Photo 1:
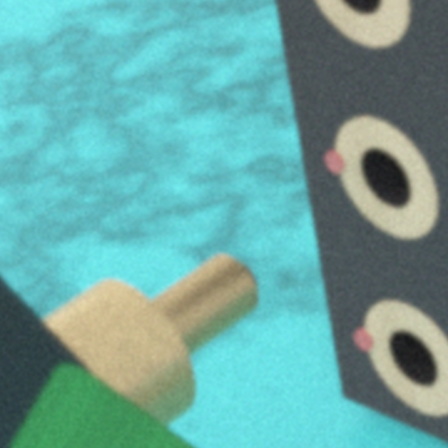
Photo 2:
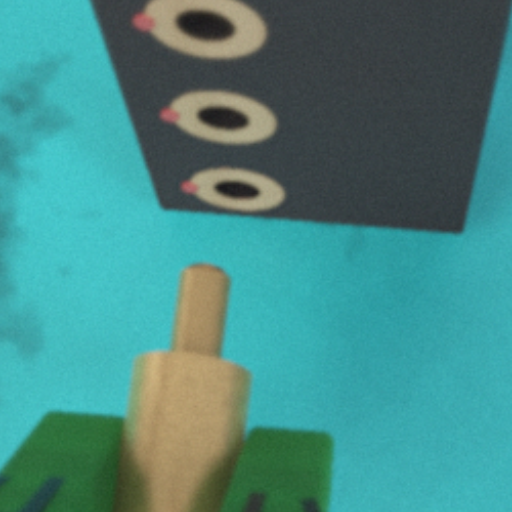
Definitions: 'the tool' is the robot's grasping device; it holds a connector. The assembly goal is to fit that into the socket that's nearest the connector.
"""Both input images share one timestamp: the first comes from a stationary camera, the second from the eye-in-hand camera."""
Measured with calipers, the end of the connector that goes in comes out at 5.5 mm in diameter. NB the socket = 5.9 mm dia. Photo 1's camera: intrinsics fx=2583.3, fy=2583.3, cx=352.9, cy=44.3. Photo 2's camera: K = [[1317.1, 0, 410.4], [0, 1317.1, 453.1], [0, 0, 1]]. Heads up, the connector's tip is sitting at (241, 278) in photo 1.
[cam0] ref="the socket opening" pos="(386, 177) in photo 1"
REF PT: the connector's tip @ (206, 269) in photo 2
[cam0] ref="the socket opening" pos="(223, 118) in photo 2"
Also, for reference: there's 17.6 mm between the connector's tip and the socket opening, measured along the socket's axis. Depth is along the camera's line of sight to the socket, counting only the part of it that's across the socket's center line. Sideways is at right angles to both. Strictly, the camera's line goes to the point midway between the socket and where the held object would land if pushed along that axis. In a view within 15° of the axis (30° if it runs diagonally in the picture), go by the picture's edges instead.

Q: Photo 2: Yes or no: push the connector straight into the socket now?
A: Yes. It's lined up and straight, so push it straight in.
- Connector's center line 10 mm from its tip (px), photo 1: (151, 341)
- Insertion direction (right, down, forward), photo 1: [0.67, -0.42, 0.61]
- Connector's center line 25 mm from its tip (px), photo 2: (176, 500)
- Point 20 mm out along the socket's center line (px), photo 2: (204, 290)
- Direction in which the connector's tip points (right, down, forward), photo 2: [0.09, -0.97, 0.20]
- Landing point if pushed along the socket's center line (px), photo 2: (223, 118)
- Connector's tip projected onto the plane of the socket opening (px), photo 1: (386, 179)
